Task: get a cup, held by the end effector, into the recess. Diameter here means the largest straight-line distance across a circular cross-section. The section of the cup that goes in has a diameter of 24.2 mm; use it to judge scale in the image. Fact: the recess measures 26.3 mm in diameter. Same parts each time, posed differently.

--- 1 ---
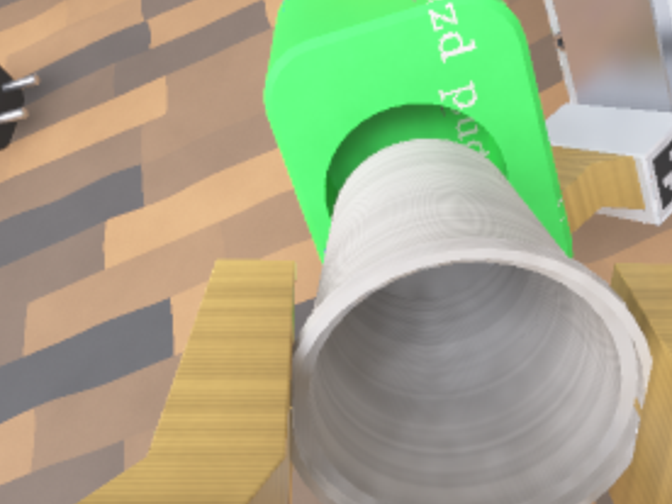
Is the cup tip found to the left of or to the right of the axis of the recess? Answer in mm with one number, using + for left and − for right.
0.0
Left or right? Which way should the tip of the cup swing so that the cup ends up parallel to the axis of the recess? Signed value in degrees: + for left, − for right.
0
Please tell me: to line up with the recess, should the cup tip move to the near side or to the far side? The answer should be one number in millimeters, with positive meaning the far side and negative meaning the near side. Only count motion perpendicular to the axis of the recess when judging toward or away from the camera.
0.0
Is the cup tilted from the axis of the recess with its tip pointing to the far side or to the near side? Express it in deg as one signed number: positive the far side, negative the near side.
0
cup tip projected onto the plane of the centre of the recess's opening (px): [416, 189]

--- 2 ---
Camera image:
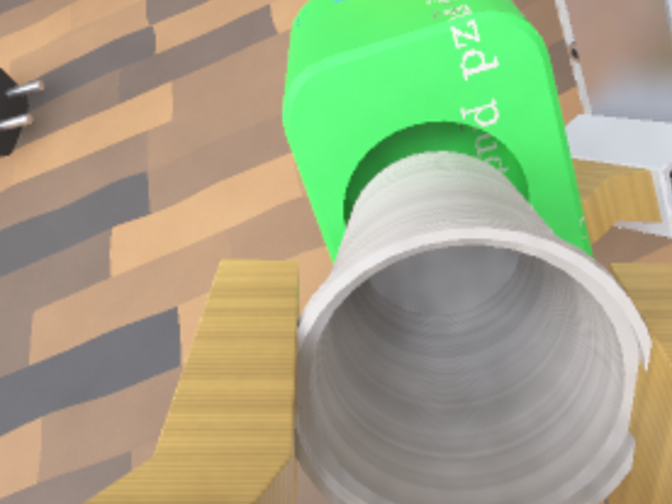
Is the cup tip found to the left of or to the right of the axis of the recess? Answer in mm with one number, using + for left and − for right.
0.7
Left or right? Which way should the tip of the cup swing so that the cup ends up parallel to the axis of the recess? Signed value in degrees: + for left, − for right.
2
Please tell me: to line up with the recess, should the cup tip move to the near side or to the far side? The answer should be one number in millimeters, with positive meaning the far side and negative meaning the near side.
-0.5
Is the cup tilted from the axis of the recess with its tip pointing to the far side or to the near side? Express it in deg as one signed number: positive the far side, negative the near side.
6
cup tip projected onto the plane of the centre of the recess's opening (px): [432, 212]

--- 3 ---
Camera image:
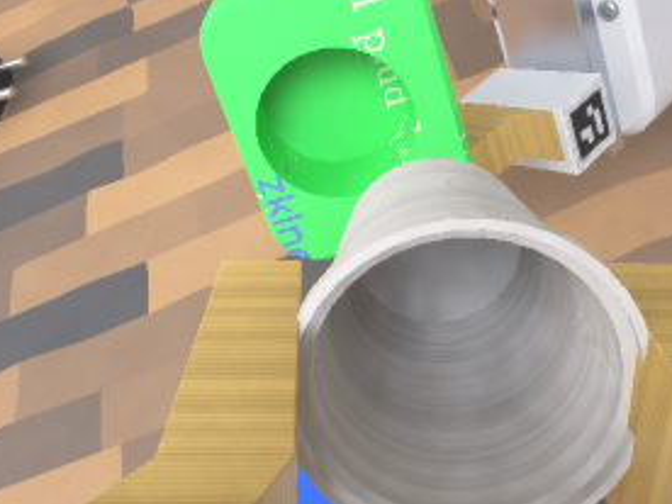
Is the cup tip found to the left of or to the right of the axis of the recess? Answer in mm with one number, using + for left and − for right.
-12.0
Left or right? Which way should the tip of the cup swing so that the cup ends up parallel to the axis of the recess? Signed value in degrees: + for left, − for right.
2
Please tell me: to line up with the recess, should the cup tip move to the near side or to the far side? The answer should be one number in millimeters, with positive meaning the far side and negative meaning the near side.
-6.9
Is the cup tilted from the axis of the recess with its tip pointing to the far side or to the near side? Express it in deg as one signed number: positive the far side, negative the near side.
8
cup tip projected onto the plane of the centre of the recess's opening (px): [413, 152]

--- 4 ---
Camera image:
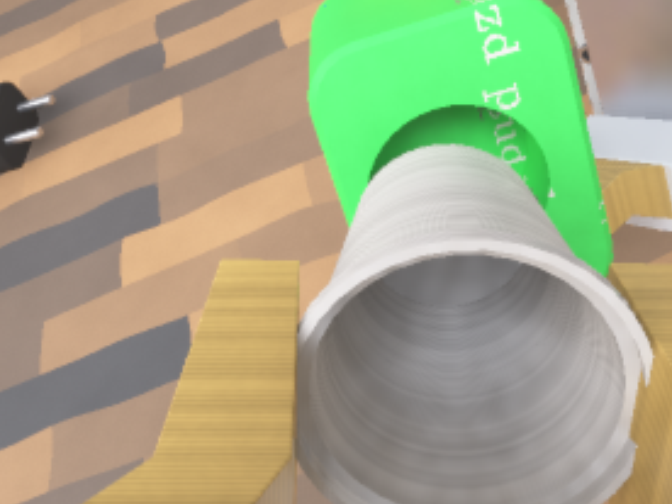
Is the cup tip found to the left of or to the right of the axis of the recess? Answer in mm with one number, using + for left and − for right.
3.3
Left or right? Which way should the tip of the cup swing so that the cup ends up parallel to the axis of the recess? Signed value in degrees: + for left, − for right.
4
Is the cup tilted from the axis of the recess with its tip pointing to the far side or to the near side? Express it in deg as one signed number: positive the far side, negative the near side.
2
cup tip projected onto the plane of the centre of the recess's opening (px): [436, 197]

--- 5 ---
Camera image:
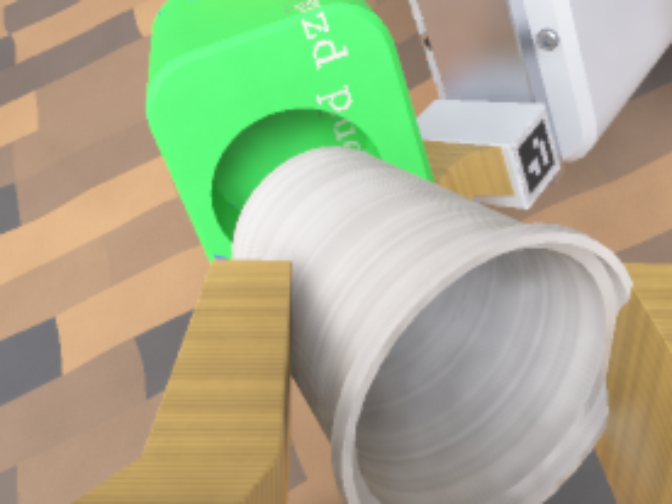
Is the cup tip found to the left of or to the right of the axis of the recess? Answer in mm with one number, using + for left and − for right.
-0.8
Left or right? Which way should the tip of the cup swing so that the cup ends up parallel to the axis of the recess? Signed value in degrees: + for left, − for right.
-18
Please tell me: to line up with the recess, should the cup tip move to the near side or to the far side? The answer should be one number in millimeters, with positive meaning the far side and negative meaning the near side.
2.6
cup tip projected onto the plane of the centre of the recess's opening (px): [300, 174]

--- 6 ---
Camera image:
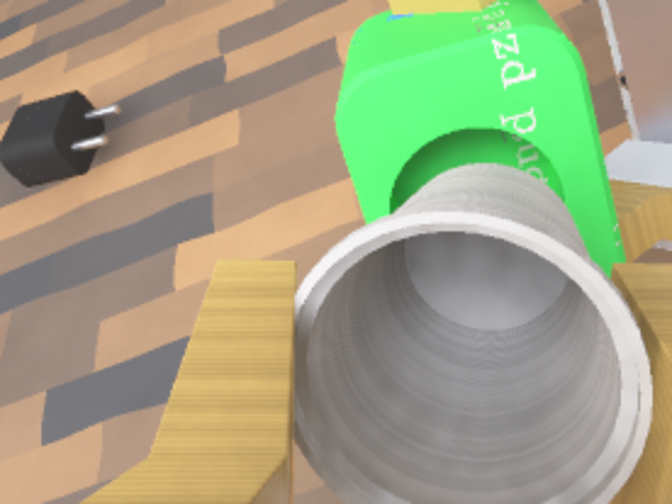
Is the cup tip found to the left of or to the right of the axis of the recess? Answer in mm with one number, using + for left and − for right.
-0.2
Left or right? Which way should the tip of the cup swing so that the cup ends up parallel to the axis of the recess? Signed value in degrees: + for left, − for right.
8
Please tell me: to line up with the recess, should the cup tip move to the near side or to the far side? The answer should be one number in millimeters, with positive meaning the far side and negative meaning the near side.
0.9
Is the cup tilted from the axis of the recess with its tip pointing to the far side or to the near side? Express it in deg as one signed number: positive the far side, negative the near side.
8
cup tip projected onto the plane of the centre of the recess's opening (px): [476, 204]
